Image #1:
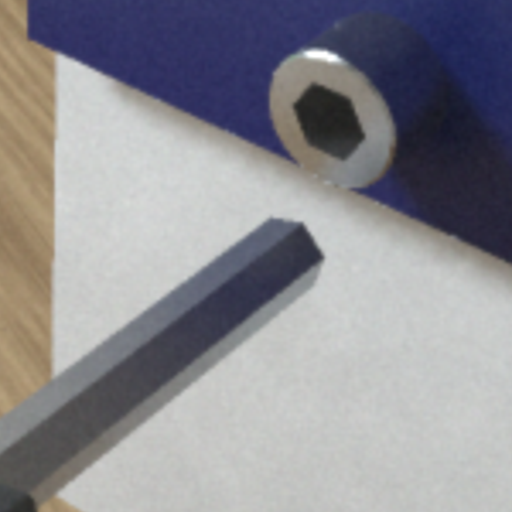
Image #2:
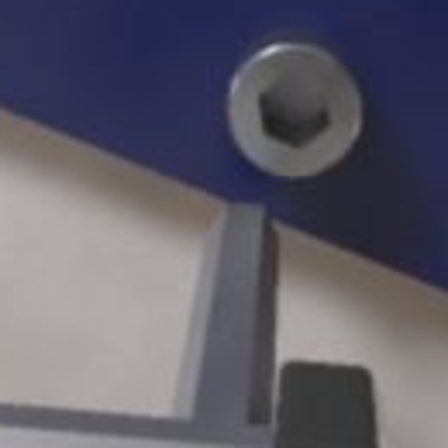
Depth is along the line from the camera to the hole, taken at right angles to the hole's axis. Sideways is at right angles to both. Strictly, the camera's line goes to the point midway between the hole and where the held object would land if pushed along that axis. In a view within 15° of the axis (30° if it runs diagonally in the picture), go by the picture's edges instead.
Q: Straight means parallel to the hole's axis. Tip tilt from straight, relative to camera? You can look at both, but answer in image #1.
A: 2° away from the camera.

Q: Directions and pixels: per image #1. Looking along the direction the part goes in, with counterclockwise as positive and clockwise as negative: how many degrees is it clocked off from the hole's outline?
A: 18°

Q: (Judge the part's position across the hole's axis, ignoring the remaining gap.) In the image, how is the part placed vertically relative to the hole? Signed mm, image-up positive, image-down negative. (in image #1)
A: -8.7 mm

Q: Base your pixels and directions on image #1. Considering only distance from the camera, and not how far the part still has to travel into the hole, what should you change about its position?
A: Move it closer to the camera

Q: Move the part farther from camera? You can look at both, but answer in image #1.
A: No

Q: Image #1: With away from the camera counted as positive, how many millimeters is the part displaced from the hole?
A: 12.9 mm
